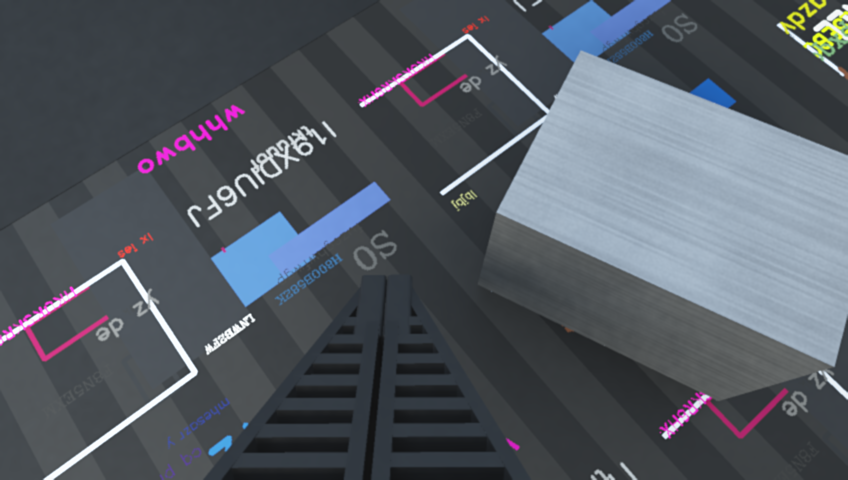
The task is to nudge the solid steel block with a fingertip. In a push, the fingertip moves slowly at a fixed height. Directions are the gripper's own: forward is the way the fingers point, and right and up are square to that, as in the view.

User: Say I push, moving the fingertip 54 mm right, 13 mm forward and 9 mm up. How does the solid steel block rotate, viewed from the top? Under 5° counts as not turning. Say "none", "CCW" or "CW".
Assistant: CW
